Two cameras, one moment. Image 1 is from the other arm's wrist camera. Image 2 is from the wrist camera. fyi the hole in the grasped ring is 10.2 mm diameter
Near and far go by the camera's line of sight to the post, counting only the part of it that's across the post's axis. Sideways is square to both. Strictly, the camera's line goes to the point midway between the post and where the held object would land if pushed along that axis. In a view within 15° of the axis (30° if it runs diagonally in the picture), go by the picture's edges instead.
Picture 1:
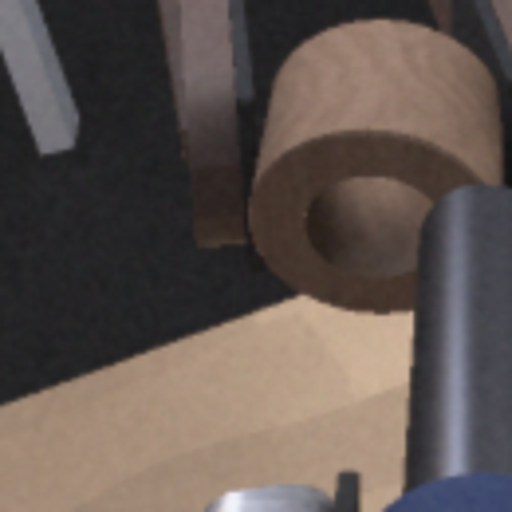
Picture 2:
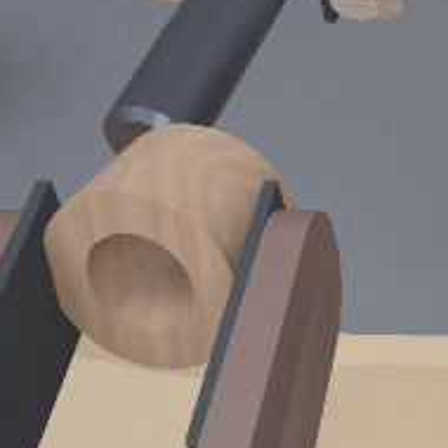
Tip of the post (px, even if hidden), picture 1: (483,234)
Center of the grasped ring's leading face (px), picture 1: (373,228)
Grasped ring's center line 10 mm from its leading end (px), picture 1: (383,141)
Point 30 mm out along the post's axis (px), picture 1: (483,67)
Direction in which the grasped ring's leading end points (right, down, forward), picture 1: [-0.04, 0.63, -0.77]
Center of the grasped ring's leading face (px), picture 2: (209,210)
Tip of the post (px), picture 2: (144,148)
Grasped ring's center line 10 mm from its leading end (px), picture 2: (158,263)
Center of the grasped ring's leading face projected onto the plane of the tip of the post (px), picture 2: (228,174)
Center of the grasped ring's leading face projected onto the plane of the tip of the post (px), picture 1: (369,262)
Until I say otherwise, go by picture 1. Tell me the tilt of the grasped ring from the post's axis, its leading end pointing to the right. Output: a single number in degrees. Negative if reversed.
-1
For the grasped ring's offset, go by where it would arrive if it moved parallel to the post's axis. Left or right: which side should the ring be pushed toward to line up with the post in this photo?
right
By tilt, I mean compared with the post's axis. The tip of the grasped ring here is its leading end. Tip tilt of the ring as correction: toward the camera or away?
As correction, the tip should be tilted 14° toward the camera.
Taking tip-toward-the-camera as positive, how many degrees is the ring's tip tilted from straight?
-14 degrees
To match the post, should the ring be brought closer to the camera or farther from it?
Closer
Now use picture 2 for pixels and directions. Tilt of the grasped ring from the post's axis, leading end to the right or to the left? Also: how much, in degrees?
9 degrees right
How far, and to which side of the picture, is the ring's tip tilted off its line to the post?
9° to the right
